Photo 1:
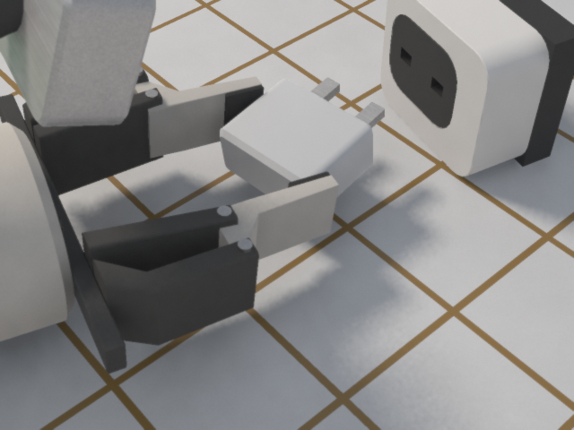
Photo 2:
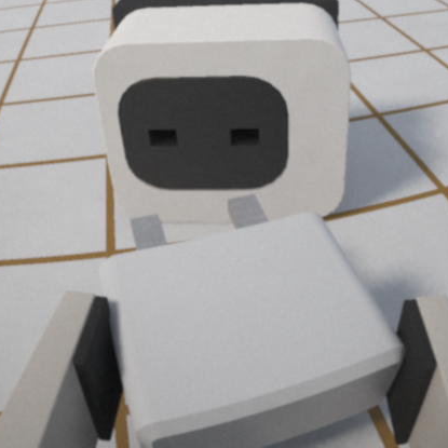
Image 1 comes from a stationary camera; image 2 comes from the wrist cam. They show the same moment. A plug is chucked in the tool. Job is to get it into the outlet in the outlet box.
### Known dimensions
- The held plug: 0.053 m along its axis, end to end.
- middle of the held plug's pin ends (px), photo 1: (356, 95)
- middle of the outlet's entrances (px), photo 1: (421, 71)
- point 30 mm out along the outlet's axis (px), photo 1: (355, 93)
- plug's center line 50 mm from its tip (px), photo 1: (267, 173)
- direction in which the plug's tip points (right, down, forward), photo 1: [0.68, -0.61, 0.41]
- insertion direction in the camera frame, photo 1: [0.89, -0.33, 0.30]
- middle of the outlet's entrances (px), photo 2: (203, 137)
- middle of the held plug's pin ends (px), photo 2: (193, 211)
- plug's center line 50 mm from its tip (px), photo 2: (274, 410)
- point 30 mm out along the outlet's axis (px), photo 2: (191, 209)
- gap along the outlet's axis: 29.5 mm
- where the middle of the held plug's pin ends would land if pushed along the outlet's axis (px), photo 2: (204, 140)
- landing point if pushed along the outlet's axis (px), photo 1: (421, 74)
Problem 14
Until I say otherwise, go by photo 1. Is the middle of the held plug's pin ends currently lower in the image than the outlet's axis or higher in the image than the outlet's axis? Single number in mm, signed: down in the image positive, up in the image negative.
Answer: +0.9
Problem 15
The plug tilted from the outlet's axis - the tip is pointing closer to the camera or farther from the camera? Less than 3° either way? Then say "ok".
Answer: farther
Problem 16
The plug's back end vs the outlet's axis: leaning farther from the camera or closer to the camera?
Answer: closer
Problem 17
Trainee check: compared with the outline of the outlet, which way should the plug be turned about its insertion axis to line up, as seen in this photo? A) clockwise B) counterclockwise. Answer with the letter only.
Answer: B
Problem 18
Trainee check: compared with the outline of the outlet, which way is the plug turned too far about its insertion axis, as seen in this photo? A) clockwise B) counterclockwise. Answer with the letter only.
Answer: A
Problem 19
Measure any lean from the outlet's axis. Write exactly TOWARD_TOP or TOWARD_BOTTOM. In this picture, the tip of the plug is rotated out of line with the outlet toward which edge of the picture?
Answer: TOWARD_TOP
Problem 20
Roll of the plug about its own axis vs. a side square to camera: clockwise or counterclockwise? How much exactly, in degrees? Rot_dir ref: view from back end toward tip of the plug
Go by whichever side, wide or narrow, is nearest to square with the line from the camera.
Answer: counterclockwise, 33.5°
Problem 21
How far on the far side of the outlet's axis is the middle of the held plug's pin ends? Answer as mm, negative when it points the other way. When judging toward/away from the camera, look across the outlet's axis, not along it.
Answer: +0.5
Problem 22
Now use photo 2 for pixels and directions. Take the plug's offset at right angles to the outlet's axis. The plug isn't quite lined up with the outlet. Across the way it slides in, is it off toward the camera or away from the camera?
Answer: away
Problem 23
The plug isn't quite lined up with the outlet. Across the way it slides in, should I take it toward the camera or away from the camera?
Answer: toward
